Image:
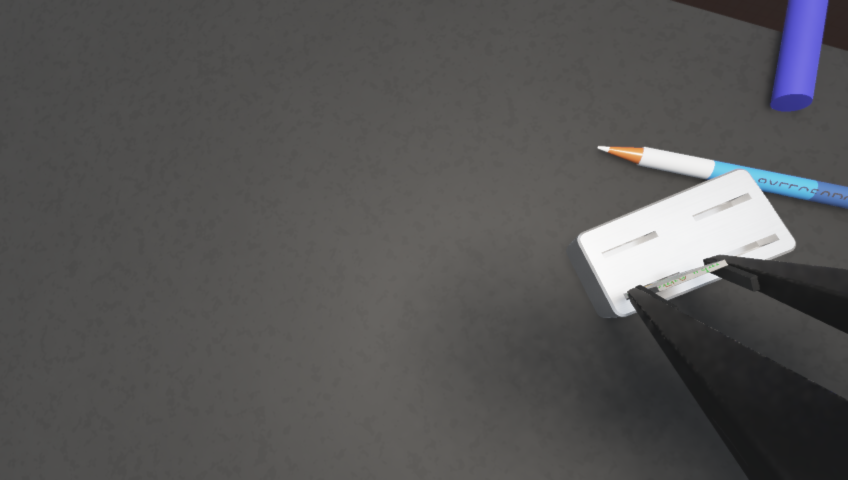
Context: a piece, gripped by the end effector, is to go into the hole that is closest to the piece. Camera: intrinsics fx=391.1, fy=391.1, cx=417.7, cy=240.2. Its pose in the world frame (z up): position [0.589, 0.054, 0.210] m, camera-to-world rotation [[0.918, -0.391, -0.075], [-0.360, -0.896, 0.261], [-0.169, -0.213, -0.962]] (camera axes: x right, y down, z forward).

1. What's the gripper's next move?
It's lined up and straight, so guide it straight in.
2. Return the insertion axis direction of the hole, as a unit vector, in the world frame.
[0.00, 0.00, -1.00]
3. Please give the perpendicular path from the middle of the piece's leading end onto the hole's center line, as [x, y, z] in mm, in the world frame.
[0.0, 0.0, 0.0]
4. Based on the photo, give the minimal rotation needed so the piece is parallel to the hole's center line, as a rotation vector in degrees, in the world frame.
[0, 0, 0]
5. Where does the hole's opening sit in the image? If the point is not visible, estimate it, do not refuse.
(652, 286)
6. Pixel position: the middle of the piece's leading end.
(654, 285)
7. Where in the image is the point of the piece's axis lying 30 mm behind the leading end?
(689, 276)
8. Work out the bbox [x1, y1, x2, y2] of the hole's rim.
[623, 271, 683, 300]
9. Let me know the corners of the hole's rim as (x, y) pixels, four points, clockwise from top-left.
(623, 293), (679, 271), (683, 278), (626, 300)
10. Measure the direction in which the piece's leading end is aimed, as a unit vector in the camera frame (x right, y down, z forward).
[0.18, 0.22, 0.96]
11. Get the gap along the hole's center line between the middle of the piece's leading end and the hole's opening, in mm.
2.1 mm
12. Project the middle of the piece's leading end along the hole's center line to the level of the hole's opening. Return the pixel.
(652, 286)
